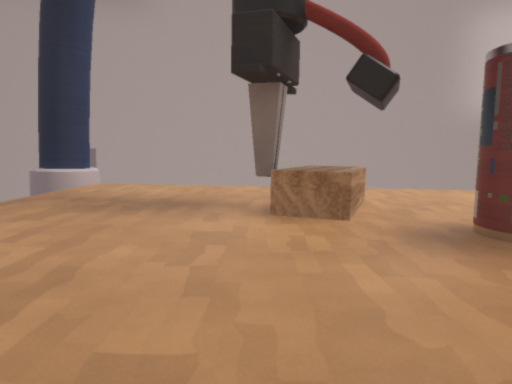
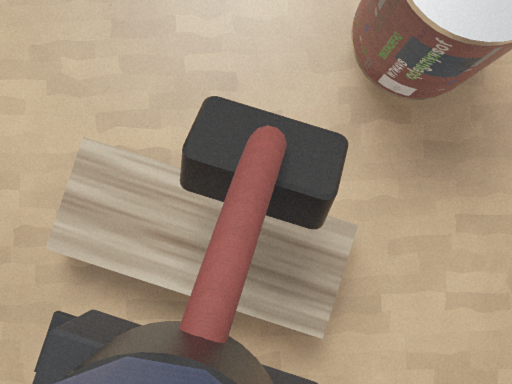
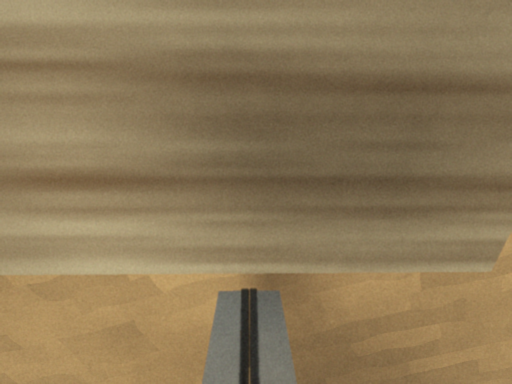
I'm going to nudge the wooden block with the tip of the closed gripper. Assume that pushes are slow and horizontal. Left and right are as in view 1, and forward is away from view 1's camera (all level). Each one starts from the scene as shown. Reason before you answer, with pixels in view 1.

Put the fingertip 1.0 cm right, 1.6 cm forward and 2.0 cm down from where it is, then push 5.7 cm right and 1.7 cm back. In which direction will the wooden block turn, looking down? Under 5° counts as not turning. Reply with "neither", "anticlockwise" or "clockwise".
Center of mass: (325, 187)
Path: (275, 196) to (339, 199)
The line of the push goes through the center of mass.
That leaves almost no lever to turn it.
Answer: neither

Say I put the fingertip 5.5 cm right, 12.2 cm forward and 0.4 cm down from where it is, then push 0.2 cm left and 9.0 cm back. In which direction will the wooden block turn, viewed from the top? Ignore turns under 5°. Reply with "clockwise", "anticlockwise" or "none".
Center of mass: (325, 187)
Path: (308, 174) to (318, 178)
Looking along the push, its line passes 0.2 cm right of the center of mass.
That leaves almost no lever to turn it.
Answer: none

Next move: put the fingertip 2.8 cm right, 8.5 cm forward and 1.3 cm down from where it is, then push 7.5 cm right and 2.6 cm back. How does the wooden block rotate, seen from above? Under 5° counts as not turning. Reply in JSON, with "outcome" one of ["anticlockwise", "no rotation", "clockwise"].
Center of mass: (325, 187)
Path: (288, 183) to (361, 187)
Looking along the push, its line passes 6.9 cm left of the center of mass.
Pushing on the left turns it clockwise.
Answer: {"outcome": "clockwise"}

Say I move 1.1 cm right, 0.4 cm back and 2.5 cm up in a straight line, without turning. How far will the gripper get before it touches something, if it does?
Path of the gripper's tip: (266, 176) to (279, 148)
Height above the table: 2.6 cm to 5.1 cm
Nothing is in the way.
Answer: All the way
